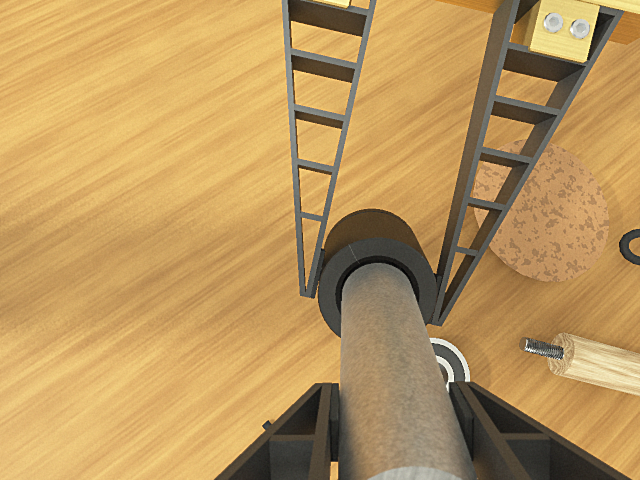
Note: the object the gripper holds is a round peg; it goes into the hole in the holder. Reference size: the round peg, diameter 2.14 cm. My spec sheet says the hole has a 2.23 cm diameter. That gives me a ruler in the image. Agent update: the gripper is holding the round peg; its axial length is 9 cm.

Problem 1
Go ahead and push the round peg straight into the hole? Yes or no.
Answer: Yes. It's lined up and straight, so slide it straight in.
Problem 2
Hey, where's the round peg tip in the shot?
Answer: [377, 296]
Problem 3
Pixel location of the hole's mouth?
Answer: [377, 295]
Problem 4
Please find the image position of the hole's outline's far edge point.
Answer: [382, 329]
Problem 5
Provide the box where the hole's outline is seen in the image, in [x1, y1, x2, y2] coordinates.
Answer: [340, 260, 413, 329]
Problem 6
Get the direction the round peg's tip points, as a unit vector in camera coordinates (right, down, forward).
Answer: [0.04, -0.28, 0.96]
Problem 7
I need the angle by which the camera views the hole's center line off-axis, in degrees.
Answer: 21°
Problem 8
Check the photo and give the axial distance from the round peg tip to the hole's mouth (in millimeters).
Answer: 0.9 mm
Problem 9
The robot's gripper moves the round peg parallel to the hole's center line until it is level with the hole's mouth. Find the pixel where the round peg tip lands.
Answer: [377, 295]
